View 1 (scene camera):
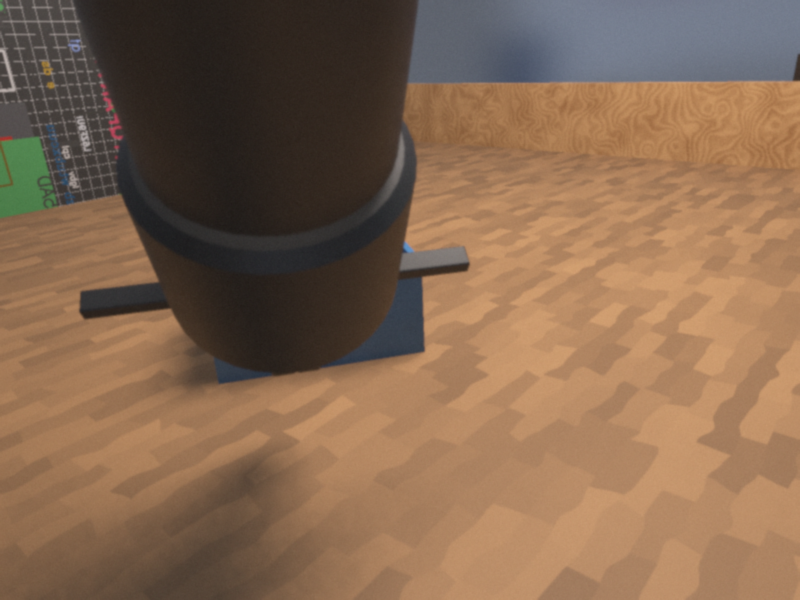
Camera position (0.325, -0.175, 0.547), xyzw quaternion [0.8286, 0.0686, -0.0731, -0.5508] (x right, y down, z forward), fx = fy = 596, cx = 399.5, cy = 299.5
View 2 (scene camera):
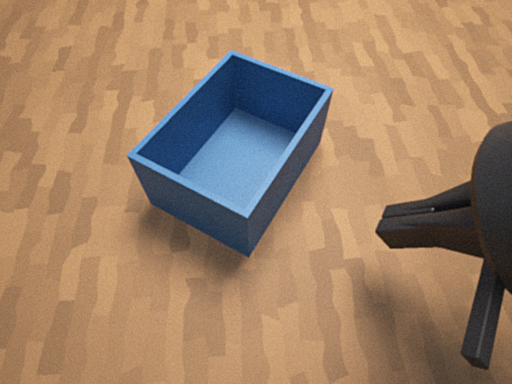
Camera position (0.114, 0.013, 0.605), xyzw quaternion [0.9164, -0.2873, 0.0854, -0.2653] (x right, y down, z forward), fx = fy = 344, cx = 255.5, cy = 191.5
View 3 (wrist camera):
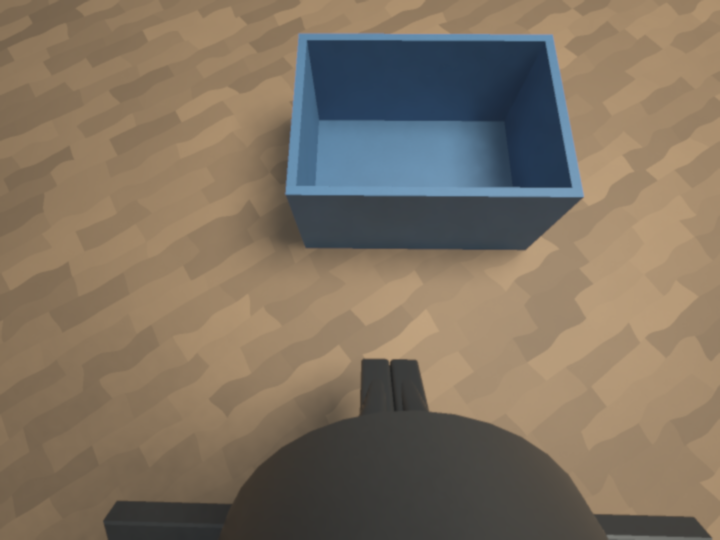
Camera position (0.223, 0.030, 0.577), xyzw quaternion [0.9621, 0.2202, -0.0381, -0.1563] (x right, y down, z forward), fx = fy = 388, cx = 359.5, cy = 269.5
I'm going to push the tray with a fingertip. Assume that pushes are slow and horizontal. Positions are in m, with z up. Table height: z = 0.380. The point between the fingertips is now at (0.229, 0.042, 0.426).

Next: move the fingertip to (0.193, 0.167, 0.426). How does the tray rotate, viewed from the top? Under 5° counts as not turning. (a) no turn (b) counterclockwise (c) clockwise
a

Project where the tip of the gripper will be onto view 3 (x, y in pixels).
(429, 102)

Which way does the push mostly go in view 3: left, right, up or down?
up
